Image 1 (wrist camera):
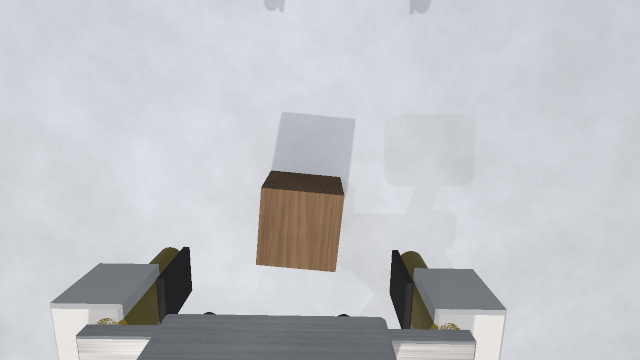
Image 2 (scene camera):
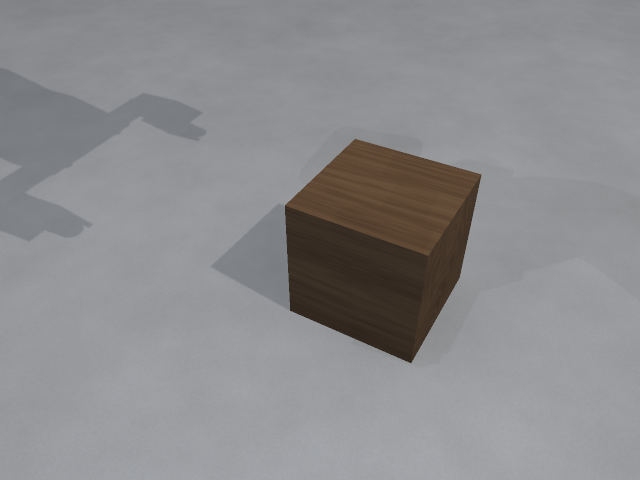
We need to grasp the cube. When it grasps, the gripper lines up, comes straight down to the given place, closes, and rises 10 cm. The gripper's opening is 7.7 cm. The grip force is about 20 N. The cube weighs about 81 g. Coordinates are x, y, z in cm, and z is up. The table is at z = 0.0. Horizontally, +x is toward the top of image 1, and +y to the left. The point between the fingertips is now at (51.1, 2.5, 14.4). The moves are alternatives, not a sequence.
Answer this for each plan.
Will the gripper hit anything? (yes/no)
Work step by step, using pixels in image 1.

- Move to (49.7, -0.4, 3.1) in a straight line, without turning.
Path of the gripper's tip: (291, 270) to (346, 213)
Height above the table: 14.4 cm to 3.1 cm
After 9.7 cm, a finger hits the cube at (275, 205).
Answer: yes

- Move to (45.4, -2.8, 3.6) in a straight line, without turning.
Path of the gripper's tip: (291, 270) to (380, 275)
Height above the table: 14.4 cm to 3.6 cm
After 11.5 cm, a finger hits the cube at (310, 261).
Answer: yes

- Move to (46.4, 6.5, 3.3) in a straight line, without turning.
Path of the gripper's tip: (291, 270) to (245, 260)
Height above the table: 14.4 cm to 3.3 cm
After 10.7 cm, a finger hits the cube at (313, 250).
Answer: yes
